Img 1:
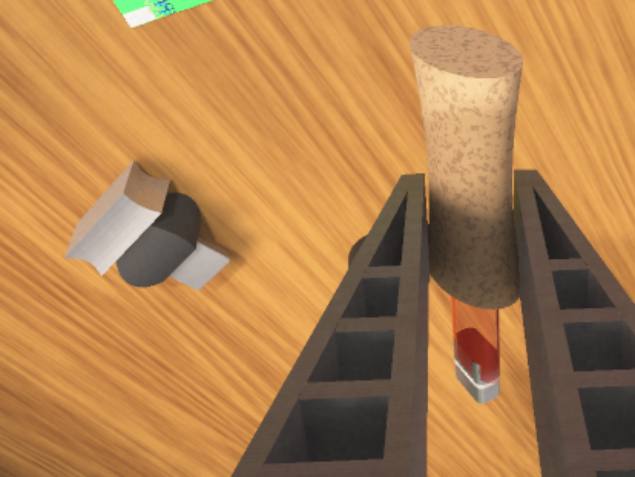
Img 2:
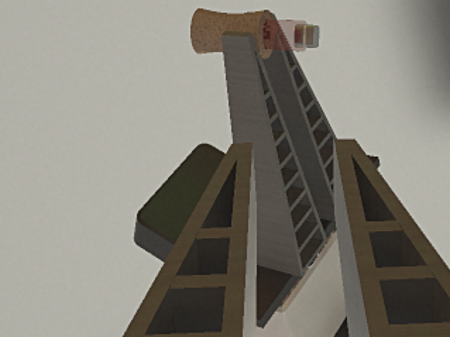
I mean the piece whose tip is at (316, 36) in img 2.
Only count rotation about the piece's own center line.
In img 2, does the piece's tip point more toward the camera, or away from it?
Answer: toward
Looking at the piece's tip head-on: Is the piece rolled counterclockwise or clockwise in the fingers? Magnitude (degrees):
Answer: 30° clockwise
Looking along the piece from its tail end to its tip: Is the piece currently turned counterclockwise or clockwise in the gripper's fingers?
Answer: counterclockwise
